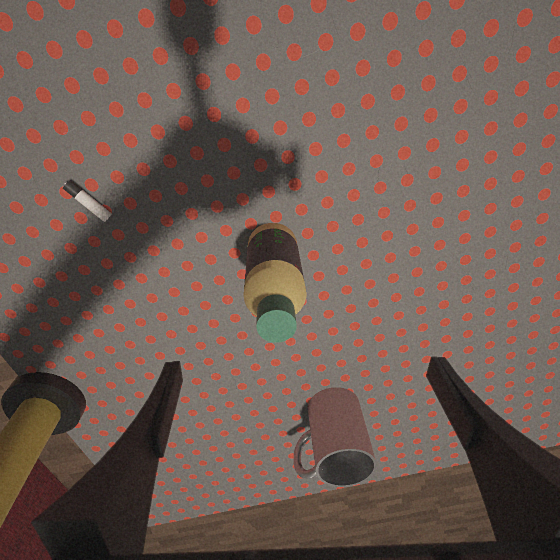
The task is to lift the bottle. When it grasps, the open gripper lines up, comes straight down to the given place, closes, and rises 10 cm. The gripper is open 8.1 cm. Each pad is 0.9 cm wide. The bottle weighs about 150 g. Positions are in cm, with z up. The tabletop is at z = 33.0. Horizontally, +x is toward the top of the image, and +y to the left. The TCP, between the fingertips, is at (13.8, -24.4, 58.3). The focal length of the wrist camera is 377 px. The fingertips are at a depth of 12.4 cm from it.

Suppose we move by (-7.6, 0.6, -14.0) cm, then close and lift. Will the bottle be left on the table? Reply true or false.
false

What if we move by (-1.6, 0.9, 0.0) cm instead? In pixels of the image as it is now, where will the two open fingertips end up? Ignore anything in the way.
(162, 405) and (395, 400)

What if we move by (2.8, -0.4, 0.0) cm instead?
(183, 297) and (459, 295)

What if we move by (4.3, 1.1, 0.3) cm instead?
(114, 257) and (422, 255)

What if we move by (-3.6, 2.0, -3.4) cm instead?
(161, 378) and (340, 375)
